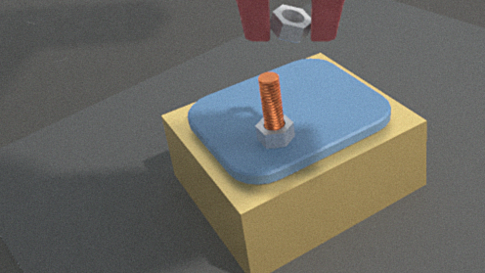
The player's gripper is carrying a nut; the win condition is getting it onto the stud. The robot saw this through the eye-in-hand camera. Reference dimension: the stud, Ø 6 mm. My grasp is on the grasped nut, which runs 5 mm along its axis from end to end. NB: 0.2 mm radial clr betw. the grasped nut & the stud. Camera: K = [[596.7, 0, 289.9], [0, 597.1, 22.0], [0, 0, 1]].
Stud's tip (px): (268, 76)
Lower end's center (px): (288, 31)
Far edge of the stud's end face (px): (267, 71)
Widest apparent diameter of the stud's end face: 21 px
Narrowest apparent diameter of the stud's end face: 10 px
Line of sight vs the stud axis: 60 deg
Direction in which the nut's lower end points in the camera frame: [-0.27, 0.82, 0.51]
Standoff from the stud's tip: 13 mm
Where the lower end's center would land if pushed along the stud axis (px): (292, 74)
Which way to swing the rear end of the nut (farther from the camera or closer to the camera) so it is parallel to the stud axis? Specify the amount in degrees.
8 deg farther
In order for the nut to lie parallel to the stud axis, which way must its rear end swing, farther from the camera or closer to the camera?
Farther
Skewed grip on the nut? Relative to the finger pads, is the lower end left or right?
Left
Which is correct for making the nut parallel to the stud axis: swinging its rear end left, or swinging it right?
Left
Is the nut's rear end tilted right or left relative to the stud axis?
Right
